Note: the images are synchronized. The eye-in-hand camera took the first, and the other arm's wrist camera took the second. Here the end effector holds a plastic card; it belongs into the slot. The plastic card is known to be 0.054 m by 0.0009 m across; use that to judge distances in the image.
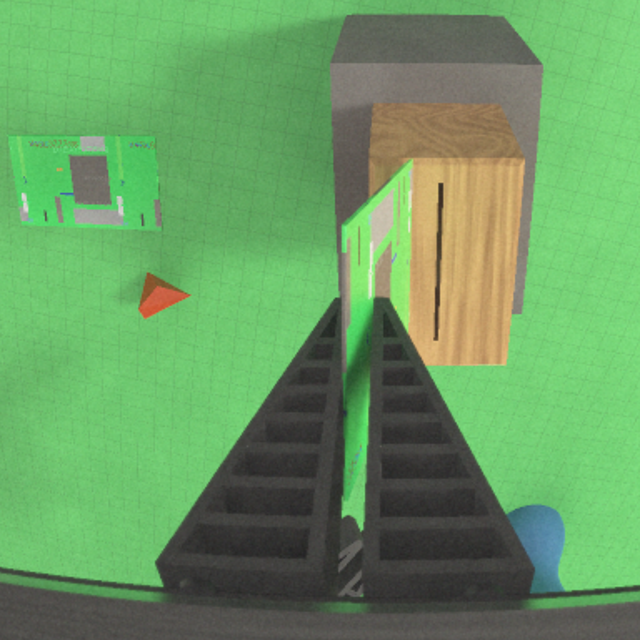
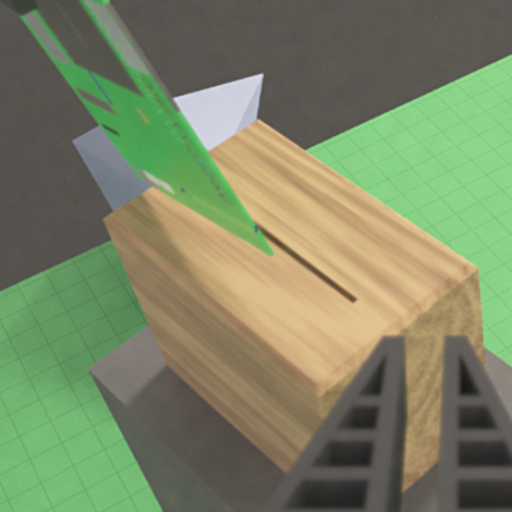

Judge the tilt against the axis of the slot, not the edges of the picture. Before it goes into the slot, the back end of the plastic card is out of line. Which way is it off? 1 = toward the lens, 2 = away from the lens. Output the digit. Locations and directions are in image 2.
2
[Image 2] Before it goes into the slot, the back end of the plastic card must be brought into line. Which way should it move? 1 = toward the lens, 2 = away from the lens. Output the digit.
1
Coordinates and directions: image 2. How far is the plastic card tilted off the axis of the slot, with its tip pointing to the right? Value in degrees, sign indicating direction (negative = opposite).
14
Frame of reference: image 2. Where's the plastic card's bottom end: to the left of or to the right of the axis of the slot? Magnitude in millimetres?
Left, 12.2 mm
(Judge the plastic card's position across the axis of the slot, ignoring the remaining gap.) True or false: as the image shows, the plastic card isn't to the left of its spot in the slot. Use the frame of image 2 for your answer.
False
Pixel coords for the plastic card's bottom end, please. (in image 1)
(409, 252)
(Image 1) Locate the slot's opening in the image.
(438, 266)
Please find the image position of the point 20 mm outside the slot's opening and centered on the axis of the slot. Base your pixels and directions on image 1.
(442, 301)
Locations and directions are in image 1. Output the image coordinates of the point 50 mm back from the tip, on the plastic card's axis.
(379, 309)
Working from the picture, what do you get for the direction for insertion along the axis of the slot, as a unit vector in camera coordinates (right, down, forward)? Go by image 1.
[0.00, -0.49, 0.87]
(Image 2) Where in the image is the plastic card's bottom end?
(201, 214)
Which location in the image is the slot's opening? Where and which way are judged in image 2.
(270, 237)
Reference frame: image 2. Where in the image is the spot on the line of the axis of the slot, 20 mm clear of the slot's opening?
(251, 167)
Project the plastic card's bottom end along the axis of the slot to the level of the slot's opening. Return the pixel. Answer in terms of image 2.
(210, 240)
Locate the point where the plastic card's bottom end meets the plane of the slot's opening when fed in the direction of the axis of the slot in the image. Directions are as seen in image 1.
(408, 239)
